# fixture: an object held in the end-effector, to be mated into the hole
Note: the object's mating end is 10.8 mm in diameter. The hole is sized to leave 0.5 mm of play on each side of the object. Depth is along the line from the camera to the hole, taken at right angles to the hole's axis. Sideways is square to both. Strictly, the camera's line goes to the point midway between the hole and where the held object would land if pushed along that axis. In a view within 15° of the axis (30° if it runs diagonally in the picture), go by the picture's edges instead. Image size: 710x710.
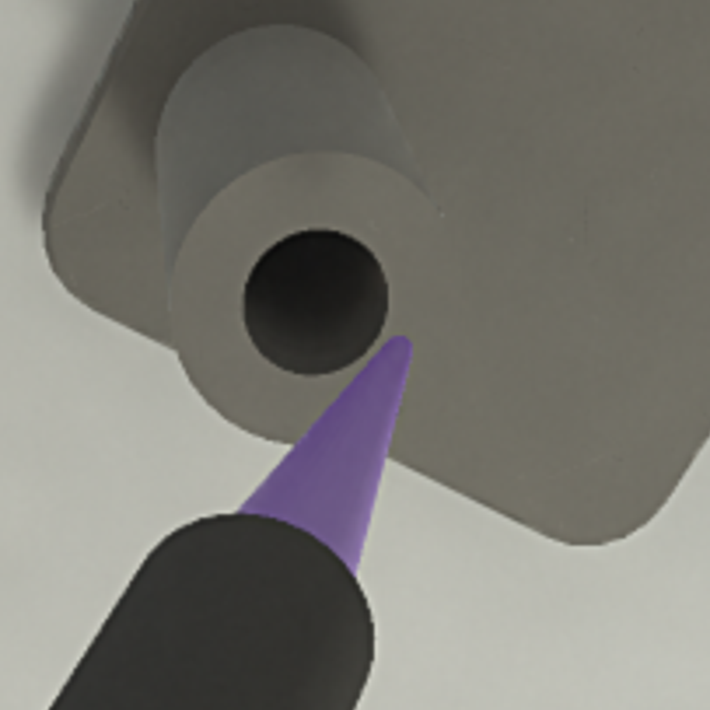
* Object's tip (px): (399, 349)
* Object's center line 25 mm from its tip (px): (330, 478)
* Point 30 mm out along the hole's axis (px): (348, 425)
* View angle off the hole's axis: 16.6°
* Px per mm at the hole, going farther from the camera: 12.3
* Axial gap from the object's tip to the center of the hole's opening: 12.7 mm
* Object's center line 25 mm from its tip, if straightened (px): (438, 460)
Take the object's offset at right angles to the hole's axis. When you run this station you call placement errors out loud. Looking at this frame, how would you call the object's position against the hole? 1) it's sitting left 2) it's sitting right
2
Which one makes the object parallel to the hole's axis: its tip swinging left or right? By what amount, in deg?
16.7° left
